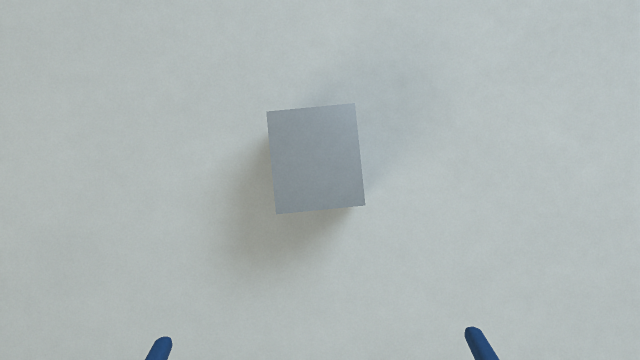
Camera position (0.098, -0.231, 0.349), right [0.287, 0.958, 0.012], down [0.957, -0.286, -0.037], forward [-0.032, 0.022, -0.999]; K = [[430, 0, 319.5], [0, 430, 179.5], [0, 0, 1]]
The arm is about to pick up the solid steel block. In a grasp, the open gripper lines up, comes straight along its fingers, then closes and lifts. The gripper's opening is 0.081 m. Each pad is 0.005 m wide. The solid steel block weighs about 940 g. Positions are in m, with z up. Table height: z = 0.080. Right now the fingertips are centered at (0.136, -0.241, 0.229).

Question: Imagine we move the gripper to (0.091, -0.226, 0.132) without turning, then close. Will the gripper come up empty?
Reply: Yes.

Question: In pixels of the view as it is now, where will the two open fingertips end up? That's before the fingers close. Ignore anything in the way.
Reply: (238, 182) and (398, 177)

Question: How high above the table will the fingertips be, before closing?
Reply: 0.052 m
